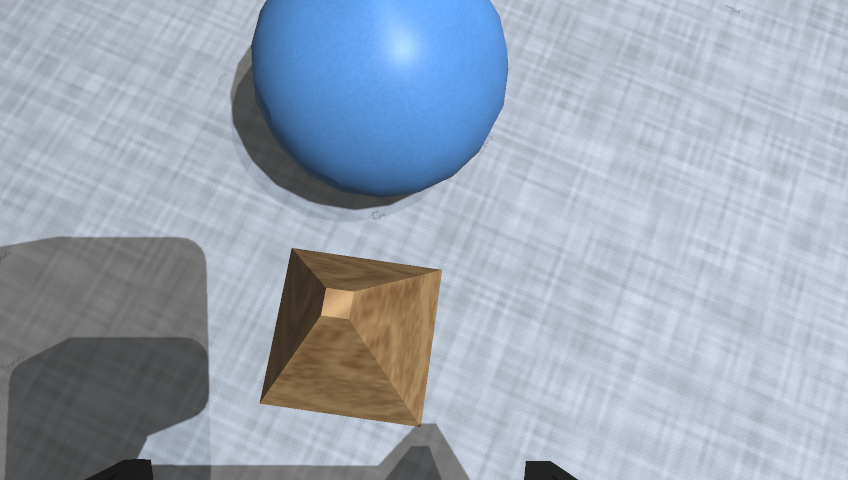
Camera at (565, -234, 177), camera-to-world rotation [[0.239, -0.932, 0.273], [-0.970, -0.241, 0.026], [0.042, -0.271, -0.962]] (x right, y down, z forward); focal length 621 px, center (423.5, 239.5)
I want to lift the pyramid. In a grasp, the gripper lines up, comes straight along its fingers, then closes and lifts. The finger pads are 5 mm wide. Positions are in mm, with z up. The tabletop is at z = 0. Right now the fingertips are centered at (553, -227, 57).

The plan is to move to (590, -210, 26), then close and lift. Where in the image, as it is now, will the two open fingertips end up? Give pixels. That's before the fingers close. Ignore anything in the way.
(191, 285) and (465, 289)

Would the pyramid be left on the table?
No
